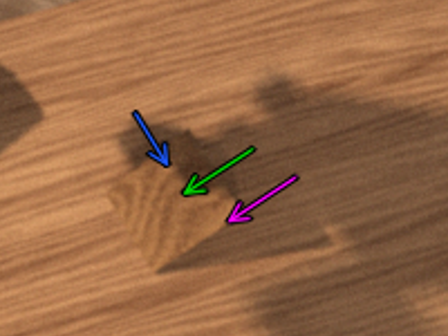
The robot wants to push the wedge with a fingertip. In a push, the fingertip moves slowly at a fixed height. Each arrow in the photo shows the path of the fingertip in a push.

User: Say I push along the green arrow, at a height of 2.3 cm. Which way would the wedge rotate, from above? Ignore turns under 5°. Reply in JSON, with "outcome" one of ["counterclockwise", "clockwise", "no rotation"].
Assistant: {"outcome": "no rotation"}
